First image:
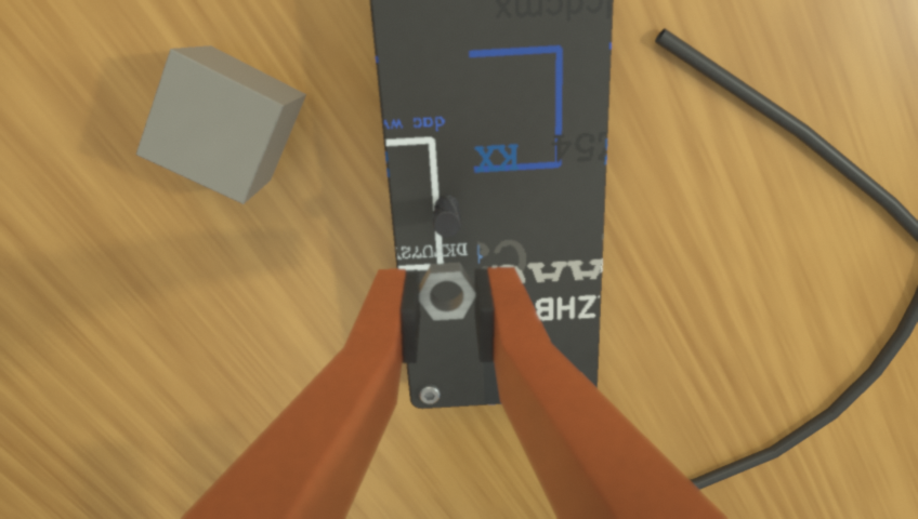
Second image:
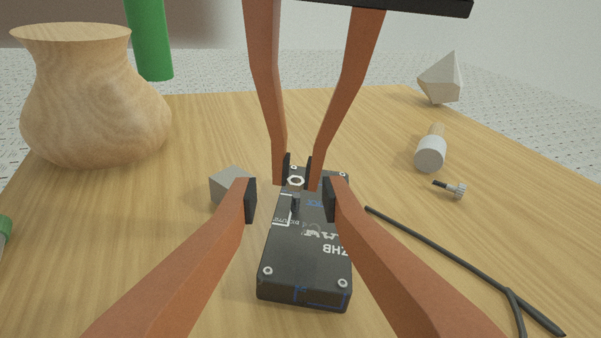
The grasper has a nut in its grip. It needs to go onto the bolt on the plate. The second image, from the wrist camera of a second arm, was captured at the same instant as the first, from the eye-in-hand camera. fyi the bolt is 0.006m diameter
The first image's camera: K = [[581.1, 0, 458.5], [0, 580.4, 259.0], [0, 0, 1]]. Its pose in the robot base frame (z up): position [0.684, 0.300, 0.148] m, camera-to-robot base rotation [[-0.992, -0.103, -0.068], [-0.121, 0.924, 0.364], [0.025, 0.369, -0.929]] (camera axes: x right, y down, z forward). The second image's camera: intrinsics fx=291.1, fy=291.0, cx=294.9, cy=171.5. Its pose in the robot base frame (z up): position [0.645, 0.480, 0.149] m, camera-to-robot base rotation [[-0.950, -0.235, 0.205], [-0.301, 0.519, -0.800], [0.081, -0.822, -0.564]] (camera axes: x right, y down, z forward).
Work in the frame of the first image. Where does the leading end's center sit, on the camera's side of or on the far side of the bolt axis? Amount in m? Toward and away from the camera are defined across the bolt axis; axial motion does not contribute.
far side, 0.0083 m

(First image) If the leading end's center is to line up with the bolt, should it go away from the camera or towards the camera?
towards

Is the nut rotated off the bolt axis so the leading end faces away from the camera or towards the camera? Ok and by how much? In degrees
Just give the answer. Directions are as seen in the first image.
away, 0.5°

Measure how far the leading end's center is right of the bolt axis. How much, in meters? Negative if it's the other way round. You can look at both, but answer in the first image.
-0.0003

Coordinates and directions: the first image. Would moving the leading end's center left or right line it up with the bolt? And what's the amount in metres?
right, 0.0003 m
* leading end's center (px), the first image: (446, 285)
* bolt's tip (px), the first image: (447, 224)
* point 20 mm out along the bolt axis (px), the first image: (447, 260)
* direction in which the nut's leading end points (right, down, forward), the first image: [-0.03, -0.36, 0.93]
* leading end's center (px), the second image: (295, 187)
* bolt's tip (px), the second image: (296, 195)
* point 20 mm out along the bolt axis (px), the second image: (299, 169)
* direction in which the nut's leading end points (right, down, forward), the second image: [-0.09, 0.83, 0.56]
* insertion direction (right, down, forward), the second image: [-0.08, 0.82, 0.56]
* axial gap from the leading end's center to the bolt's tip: 0.0126 m
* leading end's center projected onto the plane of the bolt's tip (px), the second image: (293, 203)
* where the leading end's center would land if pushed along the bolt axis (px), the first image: (446, 261)

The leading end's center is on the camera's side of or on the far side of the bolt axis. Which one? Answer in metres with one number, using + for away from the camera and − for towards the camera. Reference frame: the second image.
-0.0082

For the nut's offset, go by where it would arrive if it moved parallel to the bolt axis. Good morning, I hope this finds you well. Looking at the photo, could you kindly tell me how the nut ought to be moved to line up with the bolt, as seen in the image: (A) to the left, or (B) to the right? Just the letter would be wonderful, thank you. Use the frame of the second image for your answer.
B

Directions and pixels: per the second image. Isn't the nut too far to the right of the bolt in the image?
No
